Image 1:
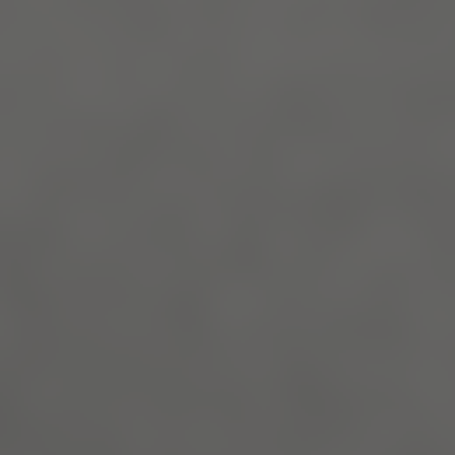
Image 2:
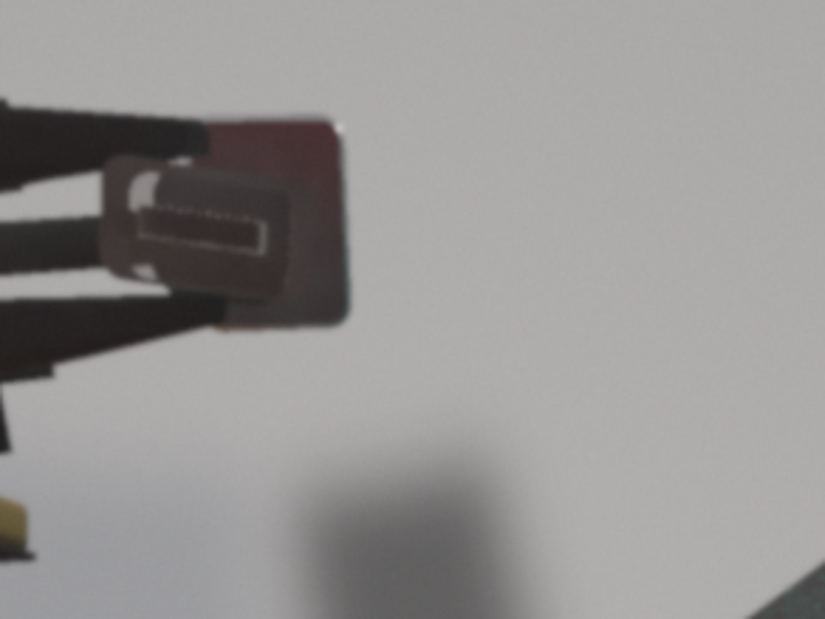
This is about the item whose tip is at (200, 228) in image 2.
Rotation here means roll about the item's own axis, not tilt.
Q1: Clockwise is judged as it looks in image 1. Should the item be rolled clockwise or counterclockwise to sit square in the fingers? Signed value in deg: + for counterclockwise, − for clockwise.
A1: -10

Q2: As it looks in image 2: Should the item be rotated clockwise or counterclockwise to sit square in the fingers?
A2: counterclockwise
